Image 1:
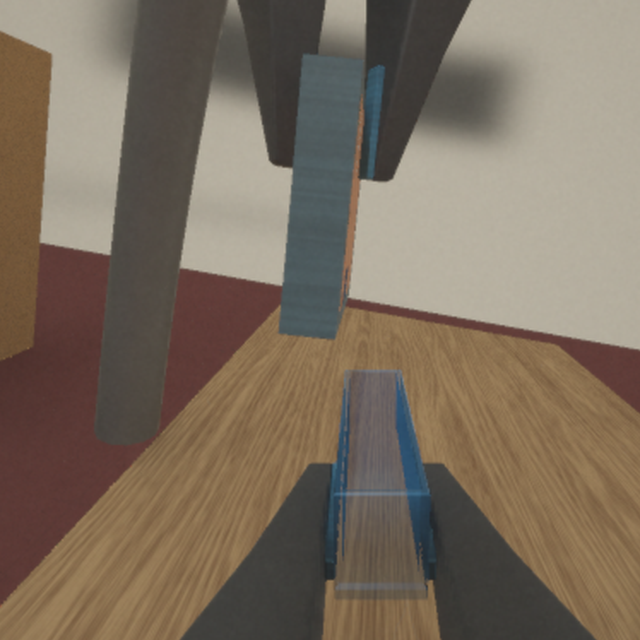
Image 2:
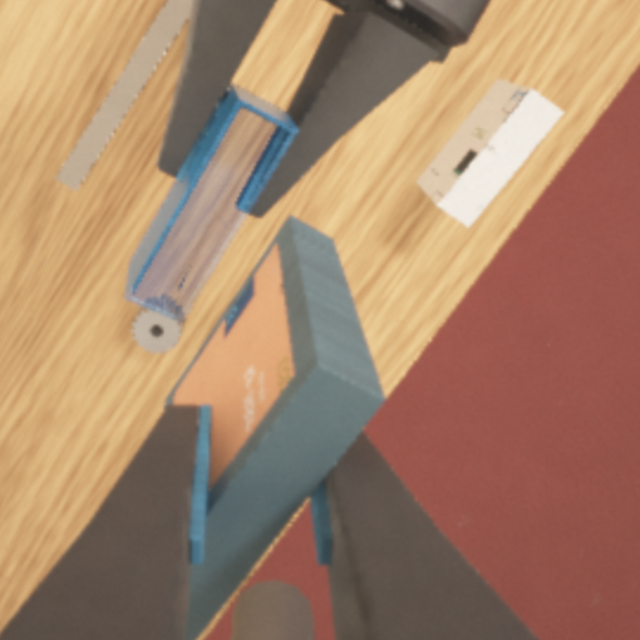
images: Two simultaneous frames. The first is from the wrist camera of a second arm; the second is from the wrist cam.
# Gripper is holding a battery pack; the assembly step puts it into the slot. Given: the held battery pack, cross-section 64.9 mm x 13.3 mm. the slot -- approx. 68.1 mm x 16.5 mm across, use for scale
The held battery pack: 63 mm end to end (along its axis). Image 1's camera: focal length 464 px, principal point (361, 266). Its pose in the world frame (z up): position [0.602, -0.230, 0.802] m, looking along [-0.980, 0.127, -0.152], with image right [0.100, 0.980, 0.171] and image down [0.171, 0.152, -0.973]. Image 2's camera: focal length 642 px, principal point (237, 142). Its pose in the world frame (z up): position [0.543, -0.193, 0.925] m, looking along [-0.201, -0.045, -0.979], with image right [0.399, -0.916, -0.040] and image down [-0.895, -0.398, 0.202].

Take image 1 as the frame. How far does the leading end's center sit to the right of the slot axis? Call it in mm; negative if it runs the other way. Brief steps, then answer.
Leading end at (321, 310), slot at (376, 414)
Gap along the axis ≈ 27.3 mm
Pushed straight in, it lands at (322, 396)
Its miss has a component of 53.3 px to the left
Scale that way ≈ 3.38 px/mm
Offset = 53.3 / 3.38 = 15.8 mm
=> -15.8
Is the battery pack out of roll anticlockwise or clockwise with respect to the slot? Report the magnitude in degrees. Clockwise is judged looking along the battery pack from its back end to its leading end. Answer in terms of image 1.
clockwise, 1°
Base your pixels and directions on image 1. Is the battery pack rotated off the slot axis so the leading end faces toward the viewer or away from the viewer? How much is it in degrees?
toward, 2°
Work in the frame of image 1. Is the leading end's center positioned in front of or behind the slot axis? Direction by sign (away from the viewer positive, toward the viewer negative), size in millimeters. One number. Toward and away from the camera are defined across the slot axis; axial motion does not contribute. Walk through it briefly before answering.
Image 1: leading end at (321, 310), slot at (376, 414)
Image 2: leading end at (245, 321), slot at (209, 217)
Let g be the gap along the axis, d the offset away from image 1's camera, and s the offset to the right in image 1
s ≈ -15.8 mm
In image 1 it looks 29.7 mm out along the axis: 0.9 g + 0.43 d + 0.03 s = 29.7
In image 2 it looks 5.5 mm across the axis (right is positive): -0.58 d - 0.82 s = 5.5
Solving: g = 27.4 mm, d = 12.9 mm
=> 12.9
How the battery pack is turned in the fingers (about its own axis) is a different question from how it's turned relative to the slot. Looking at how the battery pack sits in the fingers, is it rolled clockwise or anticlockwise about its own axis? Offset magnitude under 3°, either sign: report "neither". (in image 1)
clockwise
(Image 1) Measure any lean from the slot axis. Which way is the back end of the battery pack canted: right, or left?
It's canted right.
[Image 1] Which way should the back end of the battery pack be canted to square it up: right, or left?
It should be canted left.
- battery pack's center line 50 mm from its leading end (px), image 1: (338, 141)
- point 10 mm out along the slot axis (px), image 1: (376, 380)
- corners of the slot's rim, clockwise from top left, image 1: (349, 370), (396, 370), (420, 488), (342, 488)
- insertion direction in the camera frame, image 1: [0.00, 0.99, 0.14]
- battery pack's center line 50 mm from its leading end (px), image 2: (247, 463)
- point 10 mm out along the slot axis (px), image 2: (211, 231)
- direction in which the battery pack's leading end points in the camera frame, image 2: [0.01, -0.28, 0.96]
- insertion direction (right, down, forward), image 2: [-0.10, -0.29, 0.95]
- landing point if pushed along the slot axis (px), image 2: (235, 272)
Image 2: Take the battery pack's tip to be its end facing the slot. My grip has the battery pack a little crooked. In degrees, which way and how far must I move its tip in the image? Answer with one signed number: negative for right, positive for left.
6°
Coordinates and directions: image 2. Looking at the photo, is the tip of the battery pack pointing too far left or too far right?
It's pointing too far right.
